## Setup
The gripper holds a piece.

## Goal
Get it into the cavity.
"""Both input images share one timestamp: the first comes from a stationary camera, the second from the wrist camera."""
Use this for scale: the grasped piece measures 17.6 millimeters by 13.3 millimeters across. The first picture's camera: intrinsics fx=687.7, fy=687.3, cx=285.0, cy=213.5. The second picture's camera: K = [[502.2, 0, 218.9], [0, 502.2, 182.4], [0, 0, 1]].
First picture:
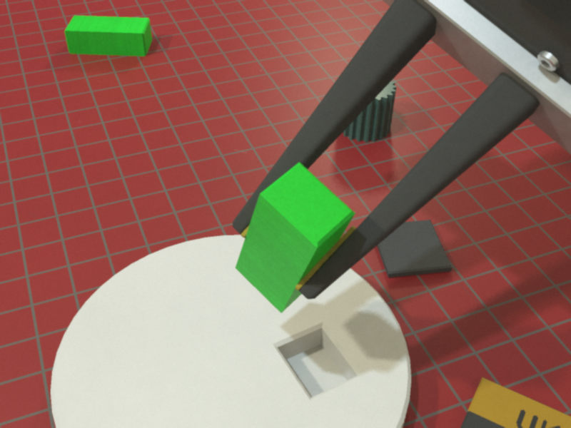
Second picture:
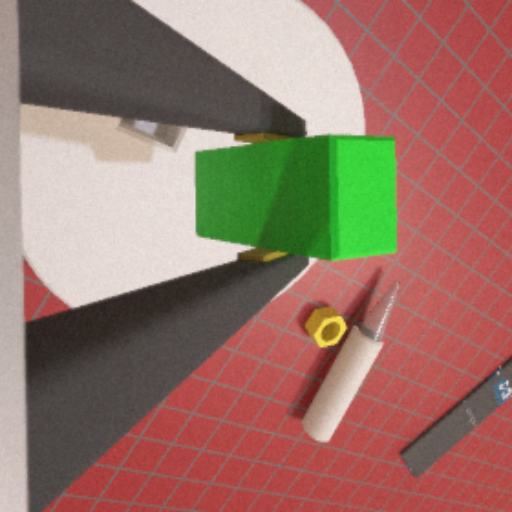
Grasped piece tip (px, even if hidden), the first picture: (274, 276)
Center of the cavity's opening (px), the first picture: (316, 358)
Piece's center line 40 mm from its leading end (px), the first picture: (307, 205)
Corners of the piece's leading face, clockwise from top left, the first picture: (238, 269), (268, 244), (309, 283), (280, 310)
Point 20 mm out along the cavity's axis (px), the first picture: (320, 315)
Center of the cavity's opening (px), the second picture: (163, 102)
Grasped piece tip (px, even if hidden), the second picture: (220, 193)
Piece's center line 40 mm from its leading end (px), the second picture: (360, 195)
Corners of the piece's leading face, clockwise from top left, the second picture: (196, 155), (242, 155), (244, 228), (197, 232)
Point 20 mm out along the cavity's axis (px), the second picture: (189, 121)
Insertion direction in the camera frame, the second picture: [-0.37, -0.35, 0.86]
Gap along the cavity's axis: 30.9 mm
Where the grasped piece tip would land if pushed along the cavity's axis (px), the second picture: (177, 150)
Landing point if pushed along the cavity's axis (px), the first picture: (273, 346)
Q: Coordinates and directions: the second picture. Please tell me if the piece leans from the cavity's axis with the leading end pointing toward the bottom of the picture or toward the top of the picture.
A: Down
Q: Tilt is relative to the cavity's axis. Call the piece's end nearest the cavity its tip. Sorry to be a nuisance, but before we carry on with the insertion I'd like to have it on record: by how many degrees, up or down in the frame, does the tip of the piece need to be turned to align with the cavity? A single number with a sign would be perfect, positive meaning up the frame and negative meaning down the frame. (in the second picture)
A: +19.2°
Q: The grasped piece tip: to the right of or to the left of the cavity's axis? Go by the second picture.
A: Right
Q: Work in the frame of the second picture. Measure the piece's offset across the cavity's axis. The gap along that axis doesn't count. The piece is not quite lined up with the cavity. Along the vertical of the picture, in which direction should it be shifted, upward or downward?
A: Upward
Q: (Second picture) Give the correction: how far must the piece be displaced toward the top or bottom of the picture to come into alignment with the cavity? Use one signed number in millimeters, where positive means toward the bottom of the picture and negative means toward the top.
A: -13.4 mm
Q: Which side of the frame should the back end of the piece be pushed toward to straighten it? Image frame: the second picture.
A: Left
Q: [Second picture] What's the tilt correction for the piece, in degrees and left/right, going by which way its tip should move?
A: 9.9° right
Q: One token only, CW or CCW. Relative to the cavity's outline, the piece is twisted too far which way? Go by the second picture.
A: CCW
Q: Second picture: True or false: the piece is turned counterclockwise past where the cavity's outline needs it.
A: True
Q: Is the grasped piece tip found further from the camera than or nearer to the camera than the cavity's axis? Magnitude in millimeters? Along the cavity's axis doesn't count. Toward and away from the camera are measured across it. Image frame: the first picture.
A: Further, 3.9 mm
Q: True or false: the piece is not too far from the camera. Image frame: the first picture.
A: False
